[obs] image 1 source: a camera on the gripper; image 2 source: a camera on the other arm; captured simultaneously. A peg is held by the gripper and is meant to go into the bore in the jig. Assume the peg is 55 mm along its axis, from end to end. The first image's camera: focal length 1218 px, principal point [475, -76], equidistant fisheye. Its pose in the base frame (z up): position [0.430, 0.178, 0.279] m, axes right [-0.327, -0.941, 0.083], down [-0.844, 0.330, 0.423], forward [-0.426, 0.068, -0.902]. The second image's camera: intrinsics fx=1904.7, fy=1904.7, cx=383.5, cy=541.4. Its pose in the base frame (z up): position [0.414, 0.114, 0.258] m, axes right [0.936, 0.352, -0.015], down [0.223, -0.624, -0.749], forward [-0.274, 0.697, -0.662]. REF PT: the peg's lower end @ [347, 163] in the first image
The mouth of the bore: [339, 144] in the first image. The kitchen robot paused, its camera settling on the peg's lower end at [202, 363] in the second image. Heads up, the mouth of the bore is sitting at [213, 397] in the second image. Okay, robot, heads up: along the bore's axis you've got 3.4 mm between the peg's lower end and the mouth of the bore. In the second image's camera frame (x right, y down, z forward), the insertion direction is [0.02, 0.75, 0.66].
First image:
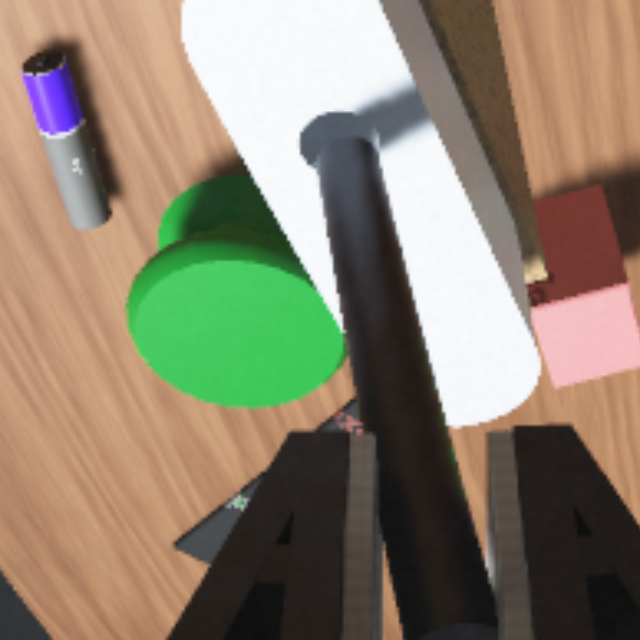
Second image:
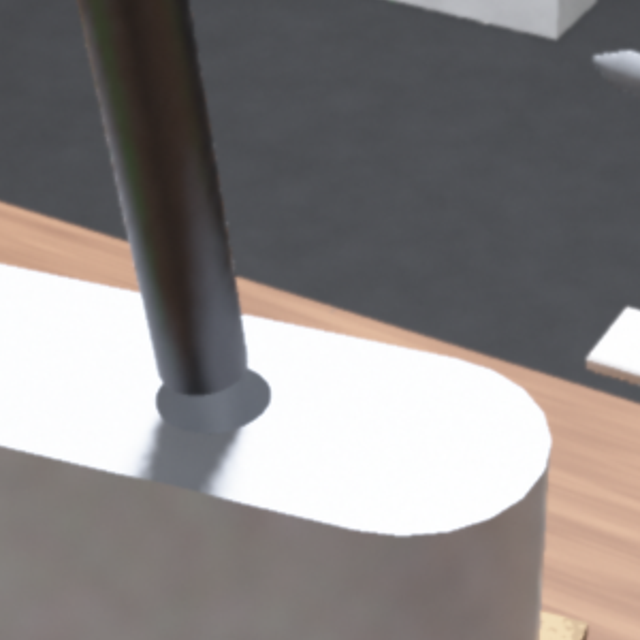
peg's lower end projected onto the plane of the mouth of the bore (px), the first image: [347, 142]
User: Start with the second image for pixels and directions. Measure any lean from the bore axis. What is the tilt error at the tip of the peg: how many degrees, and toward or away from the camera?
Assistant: 6° away from the camera
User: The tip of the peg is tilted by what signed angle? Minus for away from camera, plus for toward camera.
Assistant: -6°
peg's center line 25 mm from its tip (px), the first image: [384, 336]
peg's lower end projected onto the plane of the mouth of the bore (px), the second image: [206, 404]
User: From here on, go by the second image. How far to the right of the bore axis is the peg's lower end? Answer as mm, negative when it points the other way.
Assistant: -0.5
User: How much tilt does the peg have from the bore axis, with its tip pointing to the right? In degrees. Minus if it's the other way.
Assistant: 4
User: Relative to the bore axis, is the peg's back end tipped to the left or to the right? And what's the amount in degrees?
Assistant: left, 4 degrees
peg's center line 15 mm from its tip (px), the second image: [168, 181]
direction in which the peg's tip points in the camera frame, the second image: [0.07, 0.67, 0.74]
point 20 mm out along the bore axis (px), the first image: [337, 279]
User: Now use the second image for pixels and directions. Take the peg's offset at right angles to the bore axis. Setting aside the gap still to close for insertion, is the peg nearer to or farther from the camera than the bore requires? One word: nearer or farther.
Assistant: nearer
